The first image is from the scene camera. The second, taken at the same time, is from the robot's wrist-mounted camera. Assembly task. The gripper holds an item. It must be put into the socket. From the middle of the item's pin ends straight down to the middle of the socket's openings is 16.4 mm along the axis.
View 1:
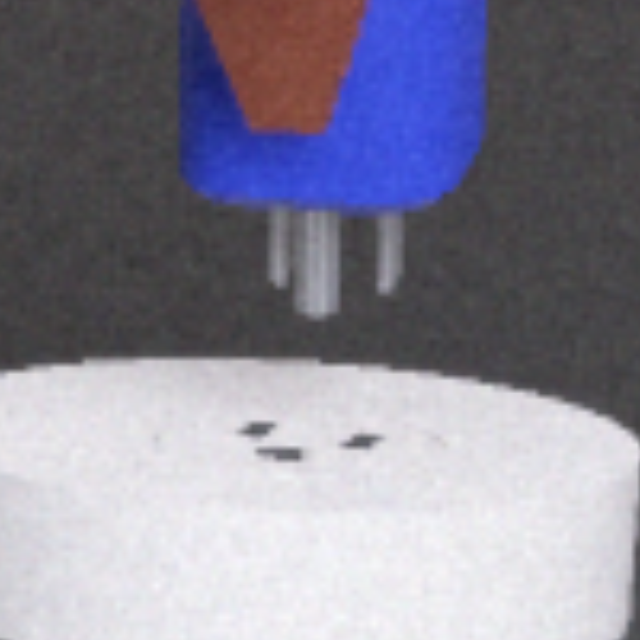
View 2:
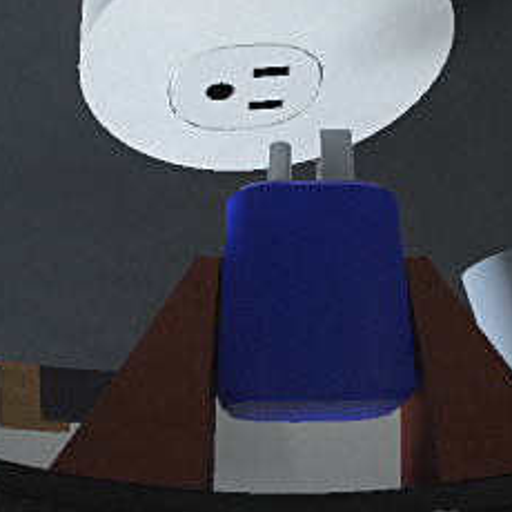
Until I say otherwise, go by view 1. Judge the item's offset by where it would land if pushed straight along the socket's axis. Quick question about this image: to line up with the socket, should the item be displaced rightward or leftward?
It should be displaced leftward.
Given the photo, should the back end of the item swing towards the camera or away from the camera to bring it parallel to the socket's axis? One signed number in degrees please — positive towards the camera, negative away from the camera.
-10.3
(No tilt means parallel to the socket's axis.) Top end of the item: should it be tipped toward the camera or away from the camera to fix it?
away
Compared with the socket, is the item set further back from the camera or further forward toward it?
Further back
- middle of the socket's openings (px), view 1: (297, 443)
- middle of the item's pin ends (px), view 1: (327, 294)
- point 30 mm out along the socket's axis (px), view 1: (312, 198)
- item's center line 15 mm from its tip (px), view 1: (330, 178)
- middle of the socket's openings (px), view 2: (246, 90)
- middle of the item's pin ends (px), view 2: (308, 145)
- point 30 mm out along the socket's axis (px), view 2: (268, 208)
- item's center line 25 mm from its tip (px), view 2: (310, 253)
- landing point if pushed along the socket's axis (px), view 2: (293, 85)
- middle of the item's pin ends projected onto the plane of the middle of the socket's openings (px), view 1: (319, 426)
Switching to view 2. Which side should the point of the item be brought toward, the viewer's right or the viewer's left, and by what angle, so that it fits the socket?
The viewer's left, 10.4°
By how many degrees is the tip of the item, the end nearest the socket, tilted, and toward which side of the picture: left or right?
10.4° to the right
